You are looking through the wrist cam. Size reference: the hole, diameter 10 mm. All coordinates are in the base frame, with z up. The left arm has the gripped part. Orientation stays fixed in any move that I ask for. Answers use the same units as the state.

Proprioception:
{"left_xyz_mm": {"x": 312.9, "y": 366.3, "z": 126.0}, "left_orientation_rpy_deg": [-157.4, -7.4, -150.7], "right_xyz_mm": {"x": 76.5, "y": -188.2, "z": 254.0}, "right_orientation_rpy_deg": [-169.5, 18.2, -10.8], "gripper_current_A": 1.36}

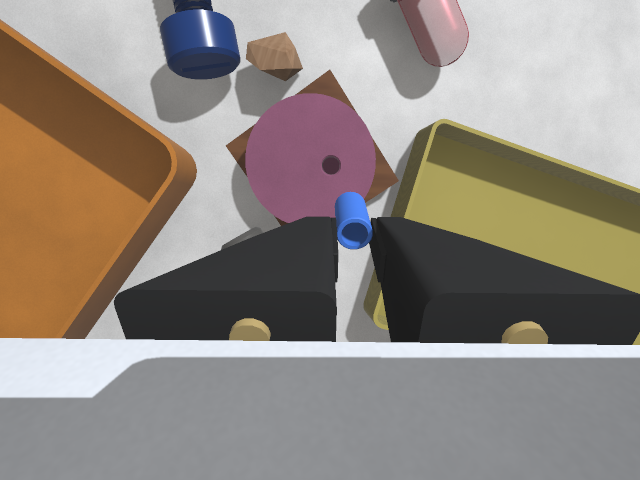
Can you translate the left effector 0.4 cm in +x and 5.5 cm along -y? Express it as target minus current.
{"x": 4.0, "y": -55.0, "z": 0.0}
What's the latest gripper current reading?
1.36 A
